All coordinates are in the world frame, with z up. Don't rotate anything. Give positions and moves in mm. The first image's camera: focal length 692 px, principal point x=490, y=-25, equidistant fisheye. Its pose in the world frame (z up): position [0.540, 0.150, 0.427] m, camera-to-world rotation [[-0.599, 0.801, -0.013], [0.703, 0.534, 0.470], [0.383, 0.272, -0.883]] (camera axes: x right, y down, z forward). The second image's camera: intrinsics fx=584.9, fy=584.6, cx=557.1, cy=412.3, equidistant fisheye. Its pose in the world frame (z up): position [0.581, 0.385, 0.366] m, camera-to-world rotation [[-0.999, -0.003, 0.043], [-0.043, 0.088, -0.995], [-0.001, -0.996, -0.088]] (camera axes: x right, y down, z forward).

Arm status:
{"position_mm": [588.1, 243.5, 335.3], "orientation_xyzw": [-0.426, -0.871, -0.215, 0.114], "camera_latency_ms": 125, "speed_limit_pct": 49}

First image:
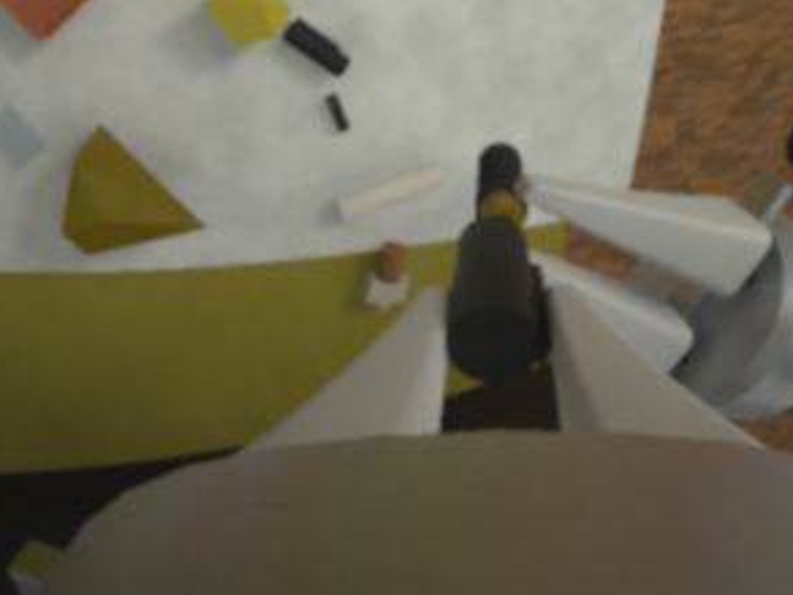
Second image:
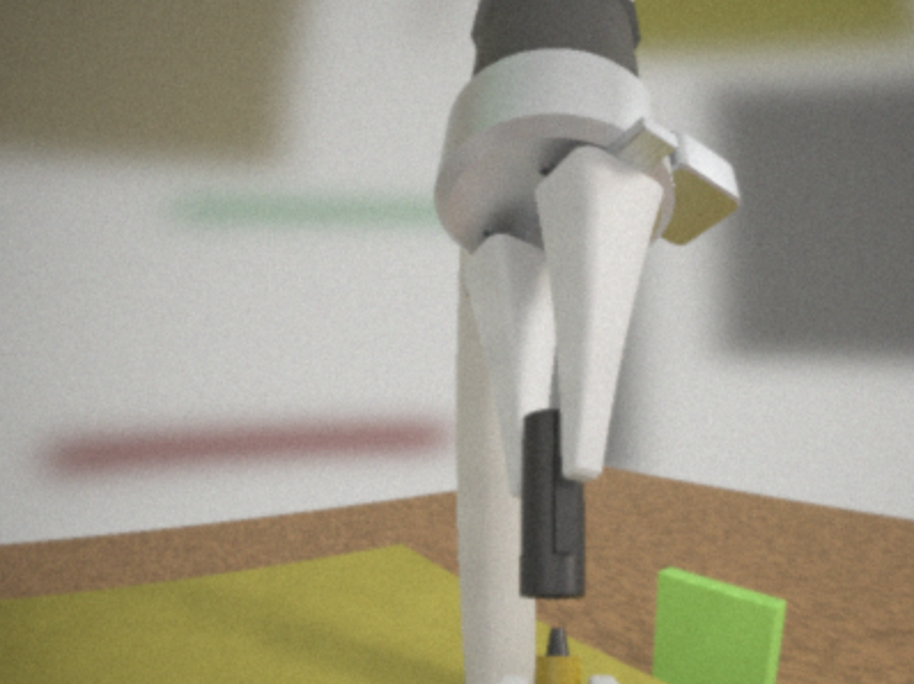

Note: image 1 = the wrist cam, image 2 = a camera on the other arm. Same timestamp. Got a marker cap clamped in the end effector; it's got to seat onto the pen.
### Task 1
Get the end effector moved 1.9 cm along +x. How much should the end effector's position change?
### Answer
[19.0, 0.0, 0.0]
